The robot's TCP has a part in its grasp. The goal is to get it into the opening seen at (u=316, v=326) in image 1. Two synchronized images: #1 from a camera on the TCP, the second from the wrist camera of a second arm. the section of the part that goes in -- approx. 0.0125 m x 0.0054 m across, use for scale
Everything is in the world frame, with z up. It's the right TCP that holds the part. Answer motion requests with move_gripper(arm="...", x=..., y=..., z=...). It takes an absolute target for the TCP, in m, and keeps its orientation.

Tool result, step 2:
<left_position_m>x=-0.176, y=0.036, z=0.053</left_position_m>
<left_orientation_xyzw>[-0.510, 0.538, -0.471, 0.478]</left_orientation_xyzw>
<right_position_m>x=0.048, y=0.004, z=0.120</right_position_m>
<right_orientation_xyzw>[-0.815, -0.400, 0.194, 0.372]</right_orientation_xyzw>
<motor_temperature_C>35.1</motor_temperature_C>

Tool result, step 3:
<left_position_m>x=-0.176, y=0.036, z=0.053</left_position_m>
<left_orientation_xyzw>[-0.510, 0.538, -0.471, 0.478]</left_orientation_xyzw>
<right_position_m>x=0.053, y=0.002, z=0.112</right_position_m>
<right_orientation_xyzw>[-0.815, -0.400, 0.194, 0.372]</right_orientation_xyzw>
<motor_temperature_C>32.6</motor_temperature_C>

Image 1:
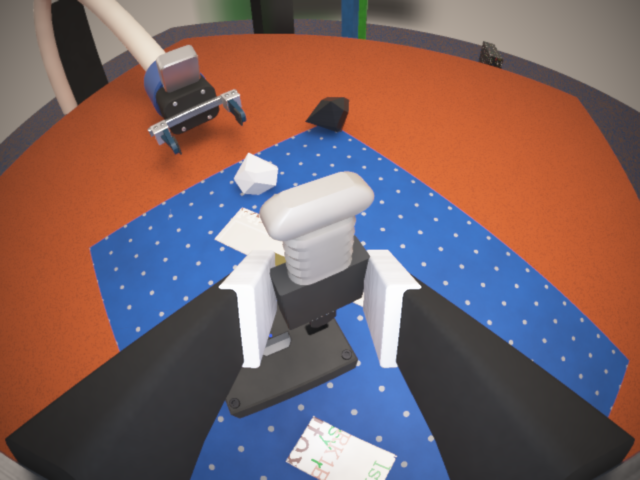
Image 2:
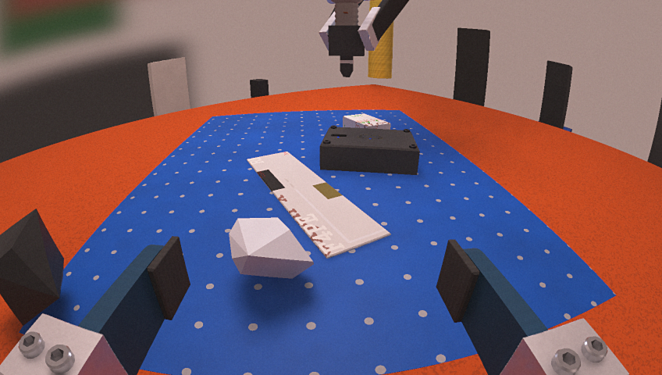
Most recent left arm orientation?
[-0.510, 0.538, -0.471, 0.478]
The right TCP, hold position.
move_gripper(arm="right", x=0.053, y=0.002, z=0.112)
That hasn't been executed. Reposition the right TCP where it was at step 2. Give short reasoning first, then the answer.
Now at x=0.053, y=0.002, z=0.112
Move by x=-0.005, y=0.002, z=0.008
x: 0.053 - 0.005 = 0.048
y: 0.002 + 0.002 = 0.004
z: 0.112 + 0.008 = 0.120
=> move_gripper(arm="right", x=0.048, y=0.004, z=0.120)
